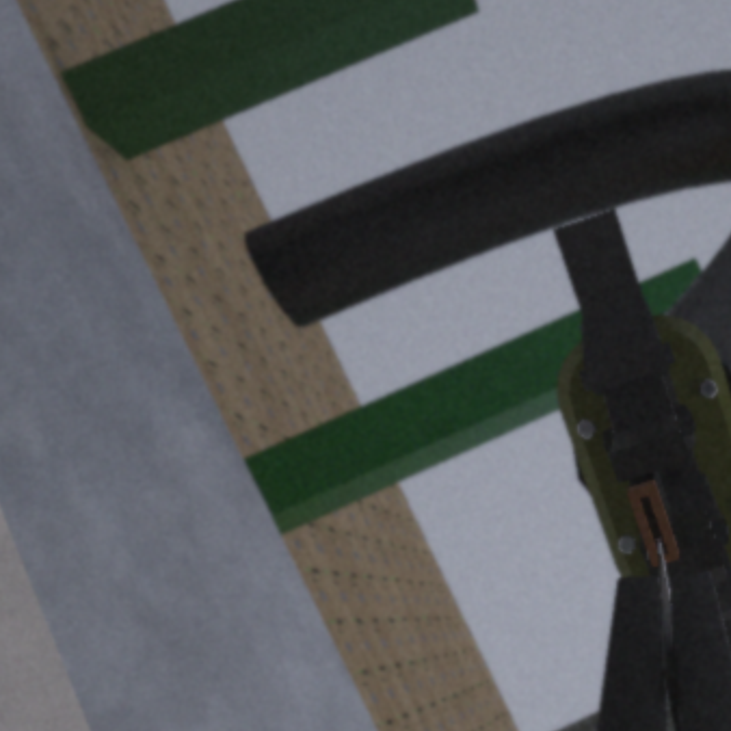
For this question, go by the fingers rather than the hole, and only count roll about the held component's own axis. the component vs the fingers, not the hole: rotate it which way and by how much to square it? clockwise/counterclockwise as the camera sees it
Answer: clockwise, 7°

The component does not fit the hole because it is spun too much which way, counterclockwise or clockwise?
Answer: clockwise

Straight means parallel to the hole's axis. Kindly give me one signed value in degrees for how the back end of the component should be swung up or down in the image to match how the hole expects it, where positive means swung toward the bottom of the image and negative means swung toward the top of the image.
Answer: -2°

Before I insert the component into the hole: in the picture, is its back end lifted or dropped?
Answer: Dropped

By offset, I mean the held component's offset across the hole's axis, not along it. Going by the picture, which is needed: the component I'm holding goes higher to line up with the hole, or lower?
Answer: higher

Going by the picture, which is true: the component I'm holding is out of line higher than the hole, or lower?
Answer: lower

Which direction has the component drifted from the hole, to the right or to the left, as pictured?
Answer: It has drifted to the right.

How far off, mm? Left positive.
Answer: -1.5 mm

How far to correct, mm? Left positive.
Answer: 1.5 mm
